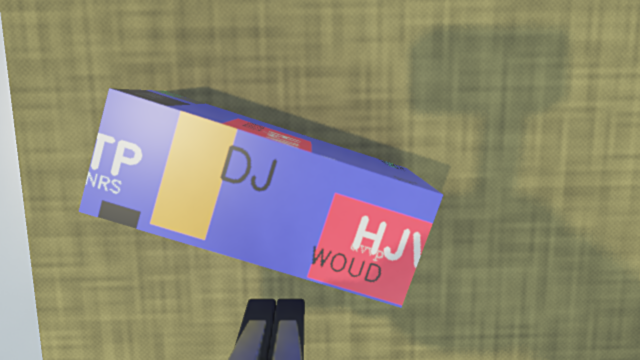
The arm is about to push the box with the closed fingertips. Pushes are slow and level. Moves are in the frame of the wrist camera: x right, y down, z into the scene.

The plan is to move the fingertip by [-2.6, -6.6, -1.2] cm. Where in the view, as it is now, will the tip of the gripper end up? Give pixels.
[187, 101]

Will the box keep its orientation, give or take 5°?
No

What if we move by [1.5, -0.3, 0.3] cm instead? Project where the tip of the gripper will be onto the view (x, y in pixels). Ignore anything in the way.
[322, 299]
